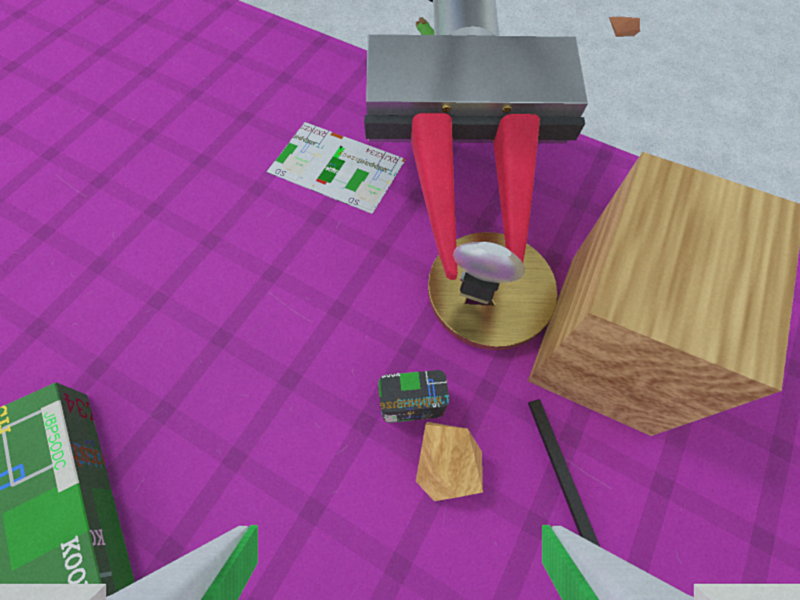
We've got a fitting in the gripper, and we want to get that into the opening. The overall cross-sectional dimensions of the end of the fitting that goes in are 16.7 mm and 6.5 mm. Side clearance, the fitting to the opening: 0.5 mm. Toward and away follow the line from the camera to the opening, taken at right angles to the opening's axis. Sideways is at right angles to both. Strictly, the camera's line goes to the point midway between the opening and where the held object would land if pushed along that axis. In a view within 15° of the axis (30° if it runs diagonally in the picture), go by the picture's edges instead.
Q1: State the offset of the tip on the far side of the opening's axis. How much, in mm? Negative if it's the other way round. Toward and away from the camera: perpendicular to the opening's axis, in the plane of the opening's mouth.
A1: -4.3
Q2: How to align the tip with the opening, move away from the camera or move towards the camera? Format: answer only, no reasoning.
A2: away
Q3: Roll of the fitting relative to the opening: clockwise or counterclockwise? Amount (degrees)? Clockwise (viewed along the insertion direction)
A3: 16 degrees clockwise
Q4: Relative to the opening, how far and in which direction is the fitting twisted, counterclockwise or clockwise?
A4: It's twisted 16° clockwise.
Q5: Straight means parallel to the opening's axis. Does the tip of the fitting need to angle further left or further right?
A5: Further right
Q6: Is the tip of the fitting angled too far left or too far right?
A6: Too far left
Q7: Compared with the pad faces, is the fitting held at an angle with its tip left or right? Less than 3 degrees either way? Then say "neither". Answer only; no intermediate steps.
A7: neither
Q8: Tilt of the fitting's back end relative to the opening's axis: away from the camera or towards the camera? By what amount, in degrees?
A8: 2 degrees towards
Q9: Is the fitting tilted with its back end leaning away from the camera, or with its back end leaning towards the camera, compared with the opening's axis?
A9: towards
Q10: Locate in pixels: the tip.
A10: (474,295)
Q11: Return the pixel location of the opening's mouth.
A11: (479,298)
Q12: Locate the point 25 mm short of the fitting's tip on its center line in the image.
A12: (482,276)
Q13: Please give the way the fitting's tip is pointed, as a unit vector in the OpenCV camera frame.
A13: [-0.03, 0.39, 0.92]
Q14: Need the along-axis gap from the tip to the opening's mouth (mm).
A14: 10.4
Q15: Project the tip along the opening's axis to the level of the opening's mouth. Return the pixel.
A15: (472,302)
